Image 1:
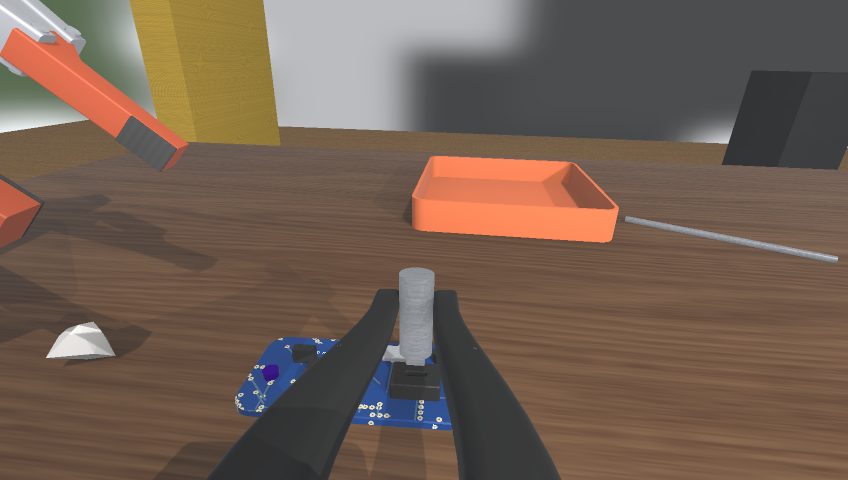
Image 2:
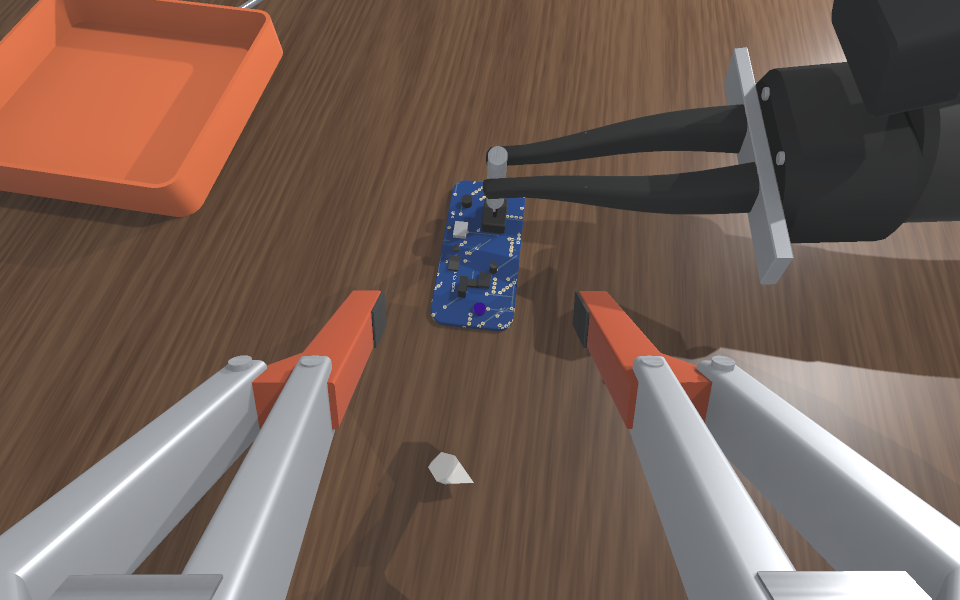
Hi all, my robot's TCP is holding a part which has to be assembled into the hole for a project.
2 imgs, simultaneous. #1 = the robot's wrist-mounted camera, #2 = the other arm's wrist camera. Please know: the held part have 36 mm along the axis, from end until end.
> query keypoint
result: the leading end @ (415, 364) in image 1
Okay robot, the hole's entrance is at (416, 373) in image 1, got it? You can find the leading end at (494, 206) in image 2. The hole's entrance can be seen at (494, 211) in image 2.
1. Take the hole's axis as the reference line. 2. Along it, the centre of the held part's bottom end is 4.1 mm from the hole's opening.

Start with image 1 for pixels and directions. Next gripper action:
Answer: It's lined up and straight, so slide it straight in.
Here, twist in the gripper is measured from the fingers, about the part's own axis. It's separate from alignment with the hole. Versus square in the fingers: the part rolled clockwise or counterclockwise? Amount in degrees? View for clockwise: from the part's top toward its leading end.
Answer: Clockwise, 2 degrees
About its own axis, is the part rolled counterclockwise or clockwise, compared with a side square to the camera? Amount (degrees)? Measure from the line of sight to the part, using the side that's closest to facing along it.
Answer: Clockwise, 4 degrees
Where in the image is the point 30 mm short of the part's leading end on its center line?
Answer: (416, 290)
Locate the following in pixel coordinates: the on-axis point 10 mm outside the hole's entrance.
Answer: (416, 351)
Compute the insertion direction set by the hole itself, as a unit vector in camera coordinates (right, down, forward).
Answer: [-0.02, 0.92, 0.40]
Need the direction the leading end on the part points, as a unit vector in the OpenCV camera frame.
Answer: [-0.02, 0.91, 0.40]
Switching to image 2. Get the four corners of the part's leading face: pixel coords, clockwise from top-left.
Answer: (494, 201), (496, 201), (495, 212), (492, 212)
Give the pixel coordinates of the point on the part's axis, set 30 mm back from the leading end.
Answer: (497, 165)
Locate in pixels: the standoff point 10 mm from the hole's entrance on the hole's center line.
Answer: (495, 198)
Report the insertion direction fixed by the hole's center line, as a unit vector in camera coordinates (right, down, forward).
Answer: [-0.01, 0.47, 0.88]
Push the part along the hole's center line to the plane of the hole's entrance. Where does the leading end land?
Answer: (494, 211)
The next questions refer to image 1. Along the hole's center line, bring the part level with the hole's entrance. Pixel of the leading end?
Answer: (415, 373)
